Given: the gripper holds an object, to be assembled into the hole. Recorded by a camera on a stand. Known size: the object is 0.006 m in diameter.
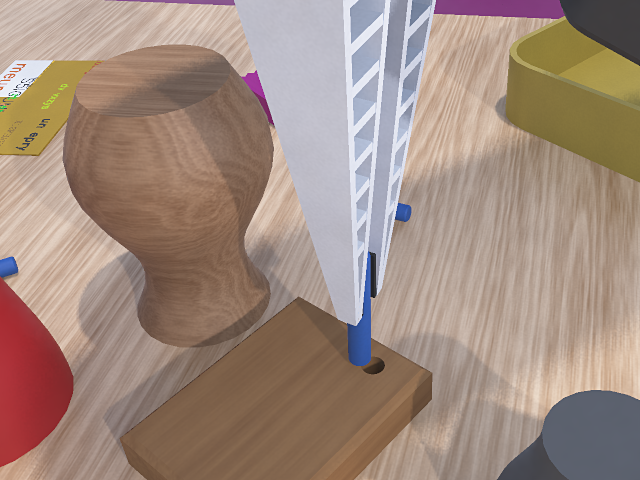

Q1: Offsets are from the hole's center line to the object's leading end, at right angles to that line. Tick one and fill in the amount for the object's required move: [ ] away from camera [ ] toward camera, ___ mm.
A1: Toward camera, 1.7 mm
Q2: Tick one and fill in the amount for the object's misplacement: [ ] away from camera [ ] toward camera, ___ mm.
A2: Away from camera, 1.7 mm
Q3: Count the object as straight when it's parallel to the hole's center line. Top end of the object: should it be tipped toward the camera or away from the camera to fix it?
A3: away
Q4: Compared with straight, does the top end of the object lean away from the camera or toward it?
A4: toward
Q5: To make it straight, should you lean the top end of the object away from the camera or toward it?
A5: away
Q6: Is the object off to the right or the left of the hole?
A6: It's off to the left.
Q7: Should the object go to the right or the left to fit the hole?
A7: It should go to the right.
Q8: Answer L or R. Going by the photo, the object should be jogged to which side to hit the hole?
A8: R
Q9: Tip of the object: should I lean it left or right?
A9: Right.
